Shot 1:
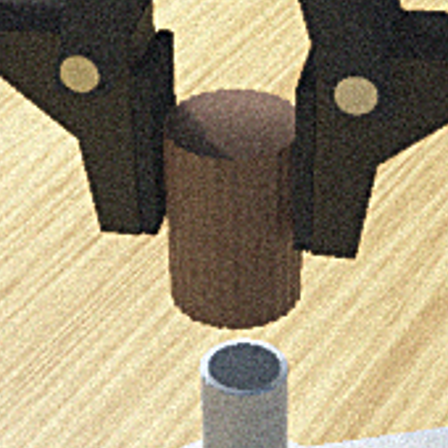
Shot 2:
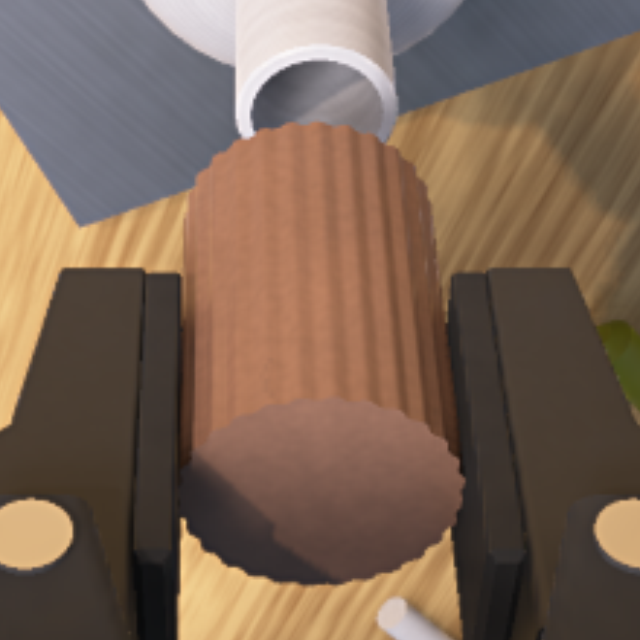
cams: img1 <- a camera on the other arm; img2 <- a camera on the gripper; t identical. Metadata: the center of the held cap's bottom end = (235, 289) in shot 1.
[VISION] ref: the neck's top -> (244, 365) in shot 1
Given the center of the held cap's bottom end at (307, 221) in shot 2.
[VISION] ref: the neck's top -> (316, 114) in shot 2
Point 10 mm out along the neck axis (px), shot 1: (243, 305)
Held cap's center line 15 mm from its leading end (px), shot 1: (234, 191)
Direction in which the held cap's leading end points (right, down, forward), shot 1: [0.07, 0.82, 0.57]
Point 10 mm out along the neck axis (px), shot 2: (321, 203)
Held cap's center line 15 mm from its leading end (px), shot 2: (315, 378)
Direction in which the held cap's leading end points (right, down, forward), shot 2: [0.00, -0.72, 0.69]
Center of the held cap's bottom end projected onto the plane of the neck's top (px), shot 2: (302, 111)
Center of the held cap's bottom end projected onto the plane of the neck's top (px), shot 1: (236, 363)
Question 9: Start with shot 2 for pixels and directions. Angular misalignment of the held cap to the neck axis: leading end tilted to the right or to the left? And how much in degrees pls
0 deg
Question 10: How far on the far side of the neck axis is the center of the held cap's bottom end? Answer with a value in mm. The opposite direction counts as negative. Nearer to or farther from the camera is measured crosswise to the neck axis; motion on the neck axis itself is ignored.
0
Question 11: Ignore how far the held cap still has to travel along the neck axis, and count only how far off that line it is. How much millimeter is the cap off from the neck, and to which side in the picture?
1 mm to the left
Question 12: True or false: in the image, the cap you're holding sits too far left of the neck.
True
